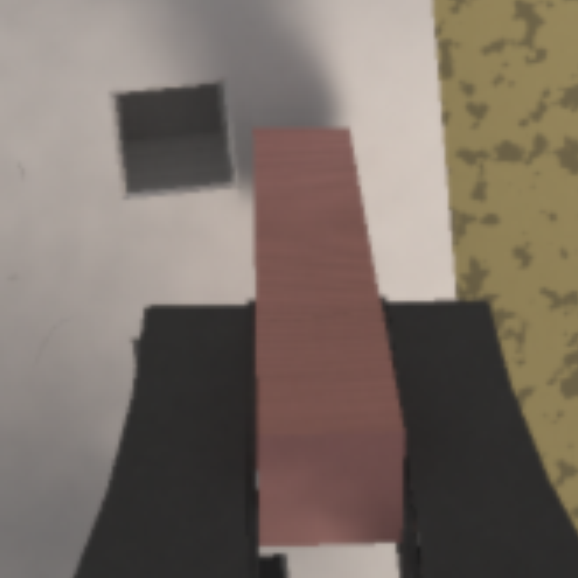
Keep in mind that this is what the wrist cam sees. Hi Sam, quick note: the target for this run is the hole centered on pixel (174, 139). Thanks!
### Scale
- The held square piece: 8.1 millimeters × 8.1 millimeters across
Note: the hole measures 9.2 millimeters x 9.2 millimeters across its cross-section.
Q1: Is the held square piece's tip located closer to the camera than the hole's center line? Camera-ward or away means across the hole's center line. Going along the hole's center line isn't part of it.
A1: No
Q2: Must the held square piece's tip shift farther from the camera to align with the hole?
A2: No
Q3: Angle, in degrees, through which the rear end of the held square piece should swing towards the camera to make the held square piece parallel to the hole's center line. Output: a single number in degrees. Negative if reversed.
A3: +2
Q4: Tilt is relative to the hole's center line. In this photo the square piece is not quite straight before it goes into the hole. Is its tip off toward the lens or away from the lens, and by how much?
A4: Toward the lens, 2°
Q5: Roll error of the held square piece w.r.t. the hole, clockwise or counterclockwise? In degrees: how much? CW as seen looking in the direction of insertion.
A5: 5° clockwise
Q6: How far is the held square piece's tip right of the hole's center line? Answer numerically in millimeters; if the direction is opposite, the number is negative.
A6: +9.8
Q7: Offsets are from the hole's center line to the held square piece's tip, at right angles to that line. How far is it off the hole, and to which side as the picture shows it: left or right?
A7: 9.8 mm to the right
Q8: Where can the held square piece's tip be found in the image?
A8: (301, 171)
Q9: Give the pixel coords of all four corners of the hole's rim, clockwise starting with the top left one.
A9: (114, 94), (222, 83), (234, 183), (126, 194)
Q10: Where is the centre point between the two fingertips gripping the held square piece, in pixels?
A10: (316, 329)
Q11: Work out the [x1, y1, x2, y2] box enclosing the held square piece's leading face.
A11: [253, 127, 349, 214]
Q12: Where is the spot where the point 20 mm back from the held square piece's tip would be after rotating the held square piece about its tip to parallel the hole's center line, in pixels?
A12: (334, 261)
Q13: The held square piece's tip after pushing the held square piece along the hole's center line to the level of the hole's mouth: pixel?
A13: (298, 163)
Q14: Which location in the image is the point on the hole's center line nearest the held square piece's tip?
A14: (175, 147)
